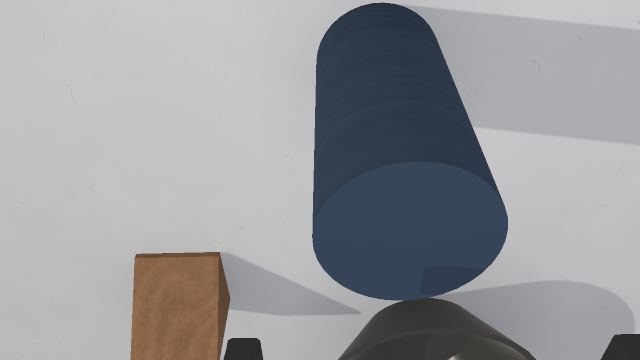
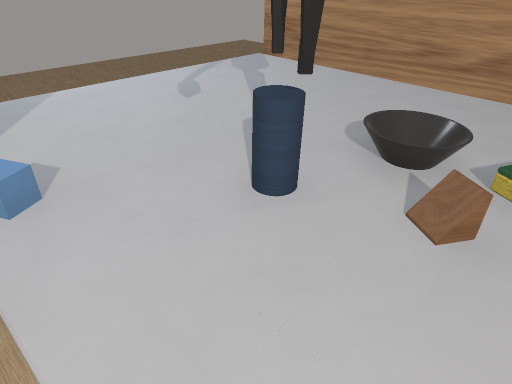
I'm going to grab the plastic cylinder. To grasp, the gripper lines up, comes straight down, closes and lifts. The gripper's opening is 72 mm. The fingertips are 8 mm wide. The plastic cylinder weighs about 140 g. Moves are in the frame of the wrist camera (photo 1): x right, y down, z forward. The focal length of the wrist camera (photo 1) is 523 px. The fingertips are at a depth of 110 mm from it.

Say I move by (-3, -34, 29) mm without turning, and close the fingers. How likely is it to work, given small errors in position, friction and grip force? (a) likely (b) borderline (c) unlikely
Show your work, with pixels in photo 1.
Open fingertips: (264, 187) and (534, 183)
Their height above the table: 73 mm
Way in: clear.
The fingers overlap it by 20 mm from their tips.
Width at the pads: 45 mm
Once gripped, the pads press on it head-on.
Weight: about 140 g
Center of mass: (389, 131), 1 mm horizontally from the middle of where it's gripped
The pads can hold that.
Answer: a

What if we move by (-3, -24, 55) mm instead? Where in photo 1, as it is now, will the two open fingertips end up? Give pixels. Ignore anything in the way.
(270, 218) and (498, 215)

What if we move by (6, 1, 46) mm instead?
(299, 303) and (541, 301)

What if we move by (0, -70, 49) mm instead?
(280, 71) and (517, 66)
